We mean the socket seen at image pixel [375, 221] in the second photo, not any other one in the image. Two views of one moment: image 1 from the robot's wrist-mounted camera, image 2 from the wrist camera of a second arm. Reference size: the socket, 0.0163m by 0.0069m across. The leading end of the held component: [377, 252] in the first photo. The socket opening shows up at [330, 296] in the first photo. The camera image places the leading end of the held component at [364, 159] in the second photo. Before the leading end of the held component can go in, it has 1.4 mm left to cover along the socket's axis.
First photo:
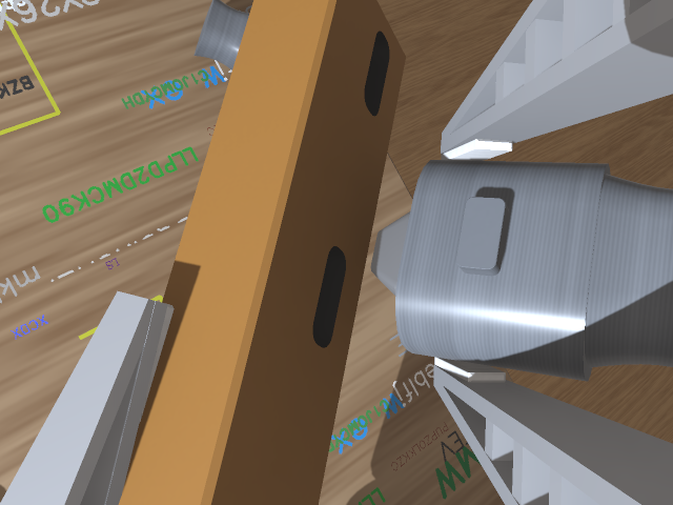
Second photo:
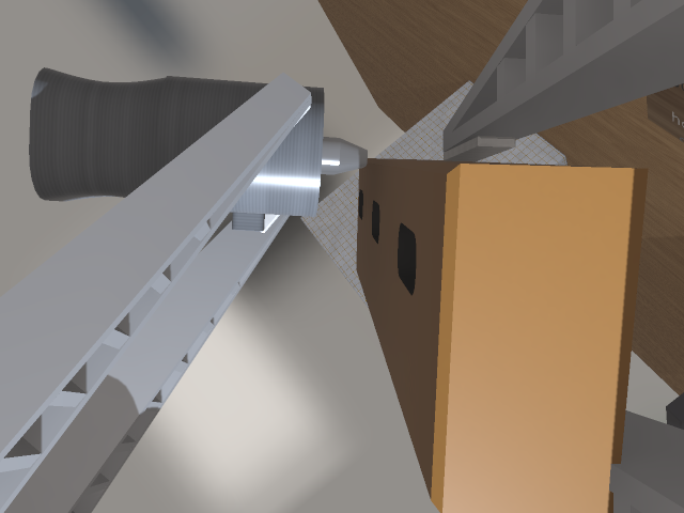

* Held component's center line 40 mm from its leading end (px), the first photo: [621, 274]
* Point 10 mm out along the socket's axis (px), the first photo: [388, 299]
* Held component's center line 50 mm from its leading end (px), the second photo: [100, 141]
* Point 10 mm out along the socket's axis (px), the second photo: [319, 219]
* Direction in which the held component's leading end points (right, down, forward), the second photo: [0.99, 0.05, 0.10]
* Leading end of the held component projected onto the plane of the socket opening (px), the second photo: [372, 159]
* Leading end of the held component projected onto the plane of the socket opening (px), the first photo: [369, 252]
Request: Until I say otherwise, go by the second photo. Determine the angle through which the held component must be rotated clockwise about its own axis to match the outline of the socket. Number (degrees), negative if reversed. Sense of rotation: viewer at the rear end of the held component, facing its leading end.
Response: 5
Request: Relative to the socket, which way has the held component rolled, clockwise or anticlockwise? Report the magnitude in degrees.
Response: Anticlockwise, 5 degrees
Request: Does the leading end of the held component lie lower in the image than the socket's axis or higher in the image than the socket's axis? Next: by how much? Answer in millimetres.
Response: Higher, 11 mm
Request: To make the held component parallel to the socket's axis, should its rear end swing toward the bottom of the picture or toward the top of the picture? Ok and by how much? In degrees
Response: Down, 2 degrees
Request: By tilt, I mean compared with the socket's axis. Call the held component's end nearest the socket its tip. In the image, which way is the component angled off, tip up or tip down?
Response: Tip down
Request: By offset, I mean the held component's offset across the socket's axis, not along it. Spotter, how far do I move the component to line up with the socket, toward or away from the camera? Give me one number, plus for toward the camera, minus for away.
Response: +12 mm
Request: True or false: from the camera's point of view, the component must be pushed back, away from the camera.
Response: False
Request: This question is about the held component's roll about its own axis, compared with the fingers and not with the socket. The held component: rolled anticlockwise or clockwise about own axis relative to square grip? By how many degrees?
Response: Clockwise, 17 degrees
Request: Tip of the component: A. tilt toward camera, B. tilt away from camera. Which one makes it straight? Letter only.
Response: A
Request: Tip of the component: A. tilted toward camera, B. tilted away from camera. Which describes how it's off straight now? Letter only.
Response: B
